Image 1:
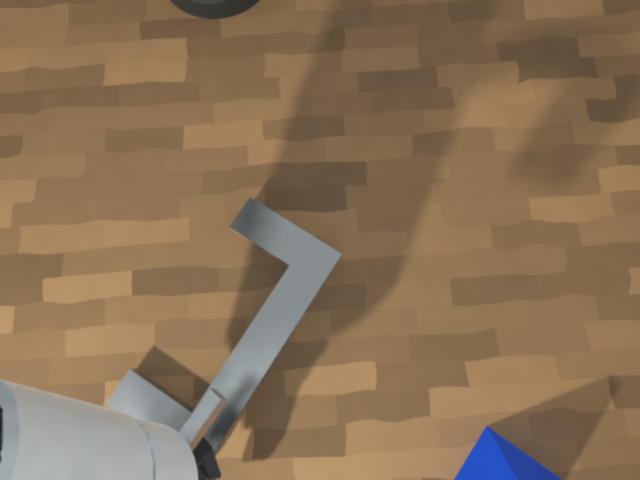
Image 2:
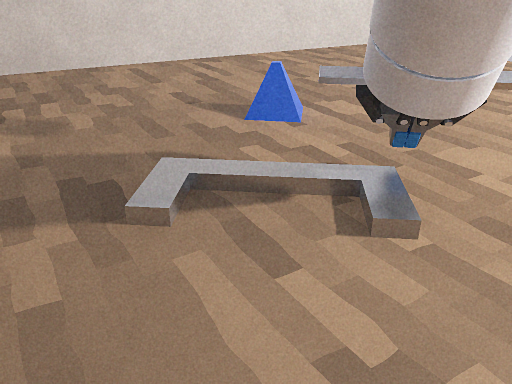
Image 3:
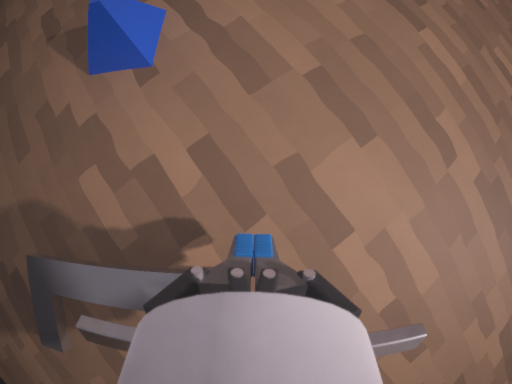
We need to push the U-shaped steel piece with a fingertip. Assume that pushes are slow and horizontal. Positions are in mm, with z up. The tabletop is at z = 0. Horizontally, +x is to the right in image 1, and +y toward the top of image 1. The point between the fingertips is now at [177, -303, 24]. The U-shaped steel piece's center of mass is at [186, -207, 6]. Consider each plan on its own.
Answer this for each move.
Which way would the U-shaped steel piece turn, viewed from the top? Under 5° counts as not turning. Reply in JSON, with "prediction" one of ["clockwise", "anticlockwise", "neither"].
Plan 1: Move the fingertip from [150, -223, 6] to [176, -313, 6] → {"prediction": "anticlockwise"}
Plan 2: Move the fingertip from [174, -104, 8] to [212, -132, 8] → {"prediction": "clockwise"}
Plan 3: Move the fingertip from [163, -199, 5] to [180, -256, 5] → {"prediction": "anticlockwise"}
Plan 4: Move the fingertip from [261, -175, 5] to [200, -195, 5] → {"prediction": "anticlockwise"}
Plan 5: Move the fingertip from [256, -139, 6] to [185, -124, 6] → {"prediction": "anticlockwise"}
